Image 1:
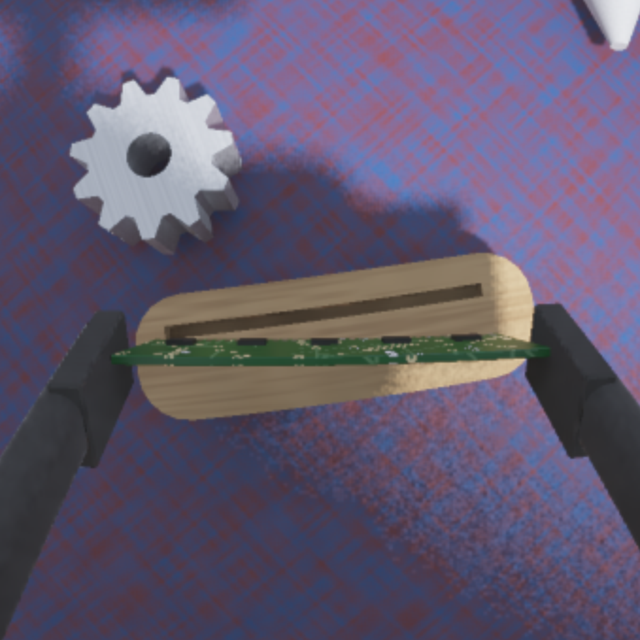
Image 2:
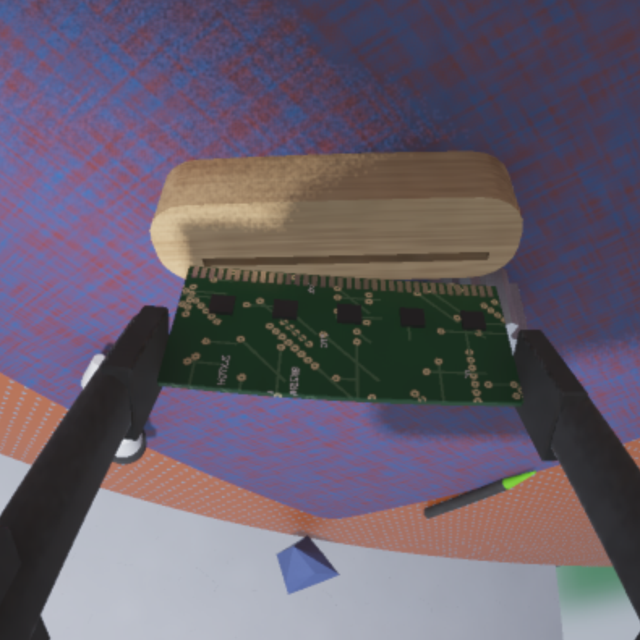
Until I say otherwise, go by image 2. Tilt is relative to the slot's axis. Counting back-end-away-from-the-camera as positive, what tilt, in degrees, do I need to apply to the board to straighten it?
8 degrees

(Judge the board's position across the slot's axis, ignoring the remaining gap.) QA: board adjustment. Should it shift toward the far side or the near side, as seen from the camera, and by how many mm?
Far side, 7 mm

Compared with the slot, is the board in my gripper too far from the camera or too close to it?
It's too close to the camera.

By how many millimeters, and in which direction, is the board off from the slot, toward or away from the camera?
7 mm toward the camera

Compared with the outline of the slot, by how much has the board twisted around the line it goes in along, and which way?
Clockwise, 7°.
